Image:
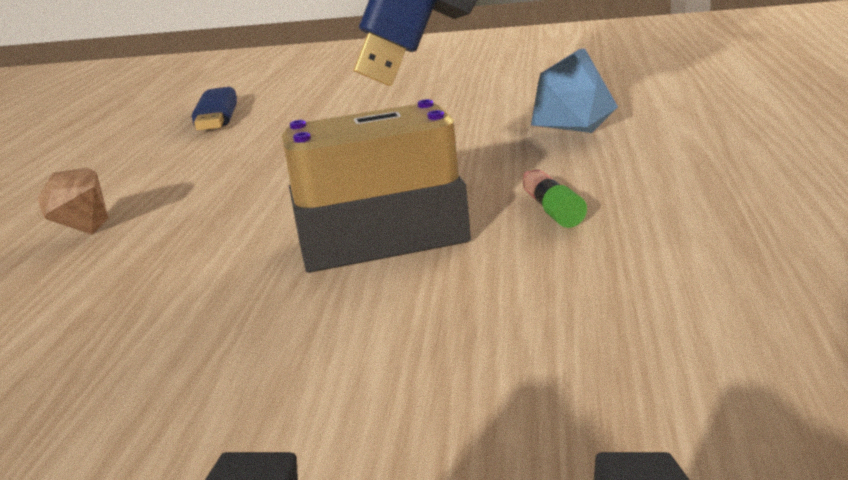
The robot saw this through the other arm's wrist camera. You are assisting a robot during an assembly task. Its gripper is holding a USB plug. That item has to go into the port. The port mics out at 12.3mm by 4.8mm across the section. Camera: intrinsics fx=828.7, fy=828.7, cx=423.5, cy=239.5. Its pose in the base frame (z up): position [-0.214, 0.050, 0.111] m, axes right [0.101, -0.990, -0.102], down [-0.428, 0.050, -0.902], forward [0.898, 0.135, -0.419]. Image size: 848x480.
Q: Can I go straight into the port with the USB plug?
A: No. Swing the USB plug's rear end 29 degrees left and 18 degrees closer to the camera, pivoting on its lower end. Twist it 3 degrees counterclockwise, as seen from its rear end. Then guide it straight in.
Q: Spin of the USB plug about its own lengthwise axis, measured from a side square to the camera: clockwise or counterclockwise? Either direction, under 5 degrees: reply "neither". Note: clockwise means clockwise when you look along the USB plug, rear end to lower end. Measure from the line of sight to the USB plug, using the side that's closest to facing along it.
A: Counterclockwise
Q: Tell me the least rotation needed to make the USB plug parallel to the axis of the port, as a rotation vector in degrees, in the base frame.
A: [-26, -21, 0]
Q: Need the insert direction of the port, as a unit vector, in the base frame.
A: [0.00, 0.00, -1.00]
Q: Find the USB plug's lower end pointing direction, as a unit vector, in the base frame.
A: [-0.35, 0.43, -0.83]
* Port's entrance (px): [377, 117]
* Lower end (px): [372, 78]
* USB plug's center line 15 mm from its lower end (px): [390, 31]
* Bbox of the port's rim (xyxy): [356, 112, 398, 123]
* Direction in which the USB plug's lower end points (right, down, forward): [-0.37, 0.92, 0.09]
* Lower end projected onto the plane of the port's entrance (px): [377, 117]
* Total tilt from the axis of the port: 34 degrees
